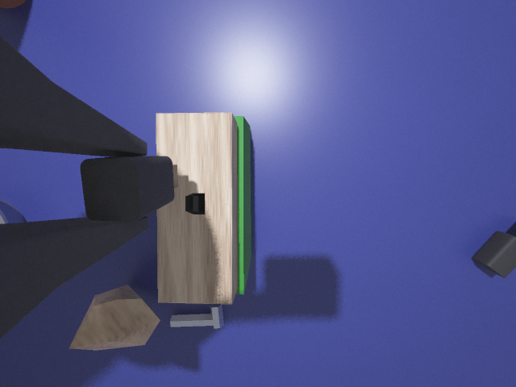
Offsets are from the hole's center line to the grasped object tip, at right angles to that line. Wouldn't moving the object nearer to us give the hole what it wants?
Yes
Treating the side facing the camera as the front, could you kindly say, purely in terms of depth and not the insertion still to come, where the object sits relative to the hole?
Behind it
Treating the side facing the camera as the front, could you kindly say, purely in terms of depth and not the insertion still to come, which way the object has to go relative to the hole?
Toward the front
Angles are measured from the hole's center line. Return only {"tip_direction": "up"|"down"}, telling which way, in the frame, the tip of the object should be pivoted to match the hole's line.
{"tip_direction": "down"}
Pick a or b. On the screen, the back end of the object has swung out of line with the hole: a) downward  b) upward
a
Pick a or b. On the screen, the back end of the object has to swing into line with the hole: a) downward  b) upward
b
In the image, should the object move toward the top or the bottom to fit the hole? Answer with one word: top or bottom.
bottom
